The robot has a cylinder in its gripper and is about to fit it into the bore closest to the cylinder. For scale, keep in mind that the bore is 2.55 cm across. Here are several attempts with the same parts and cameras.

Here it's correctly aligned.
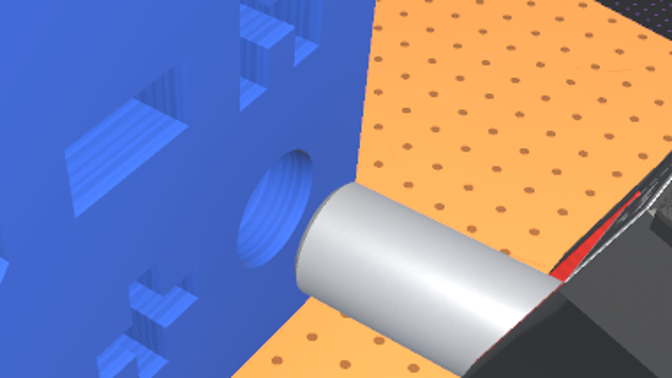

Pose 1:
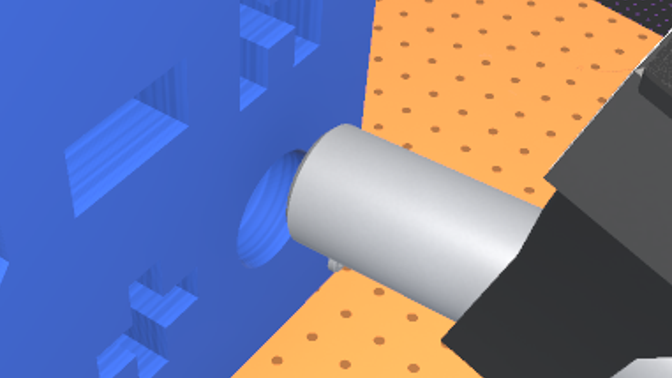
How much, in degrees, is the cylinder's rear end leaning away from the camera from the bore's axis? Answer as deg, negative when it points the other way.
-2
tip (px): (319, 181)
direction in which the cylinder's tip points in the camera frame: [-0.77, -0.48, 0.42]

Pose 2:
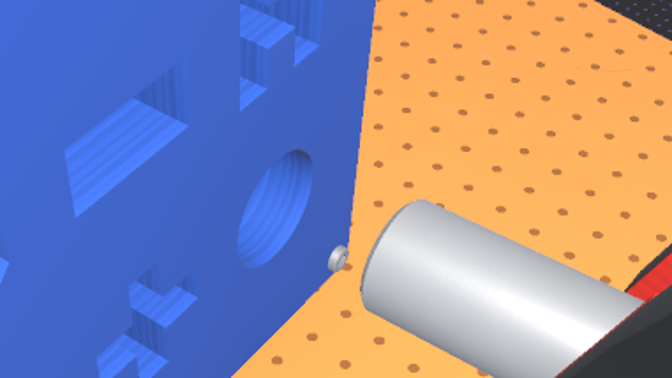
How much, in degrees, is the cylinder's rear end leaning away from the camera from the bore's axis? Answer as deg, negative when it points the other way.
-2
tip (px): (391, 253)
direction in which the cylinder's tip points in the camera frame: [-0.77, -0.48, 0.42]

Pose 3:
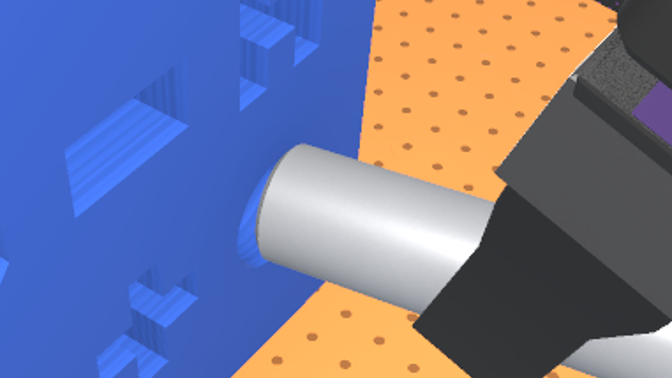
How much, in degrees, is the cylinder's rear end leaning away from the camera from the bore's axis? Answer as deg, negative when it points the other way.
3
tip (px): (280, 201)
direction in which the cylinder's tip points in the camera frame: [-0.86, -0.37, 0.36]

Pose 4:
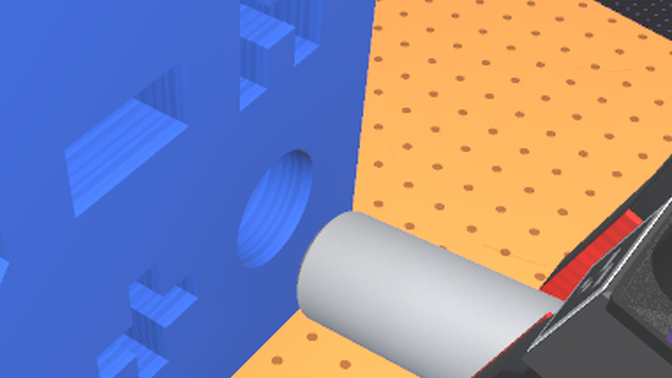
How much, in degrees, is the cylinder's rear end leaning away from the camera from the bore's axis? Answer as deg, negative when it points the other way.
-11
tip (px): (331, 264)
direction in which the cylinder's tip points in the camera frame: [-0.70, -0.45, 0.55]

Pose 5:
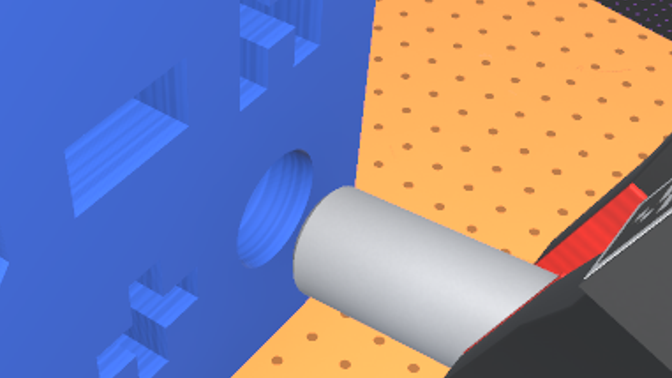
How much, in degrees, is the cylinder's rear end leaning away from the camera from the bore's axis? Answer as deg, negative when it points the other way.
-7
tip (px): (324, 239)
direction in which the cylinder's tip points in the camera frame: [-0.73, -0.45, 0.51]

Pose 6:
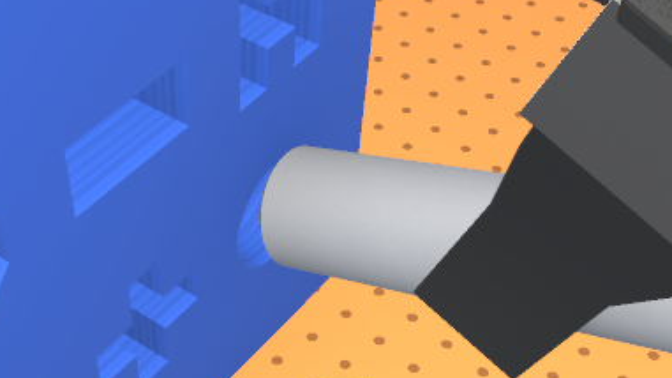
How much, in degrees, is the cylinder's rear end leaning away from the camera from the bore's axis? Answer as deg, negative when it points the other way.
-12
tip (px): (292, 206)
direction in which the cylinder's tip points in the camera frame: [-0.75, -0.26, 0.60]

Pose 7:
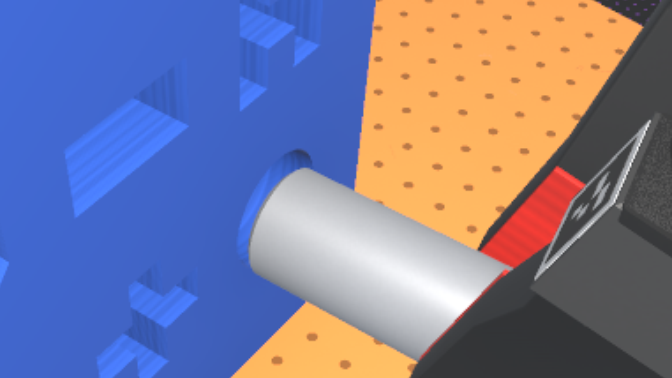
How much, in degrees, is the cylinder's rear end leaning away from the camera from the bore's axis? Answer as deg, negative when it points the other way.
0
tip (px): (278, 219)
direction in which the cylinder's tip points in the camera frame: [-0.78, -0.49, 0.39]
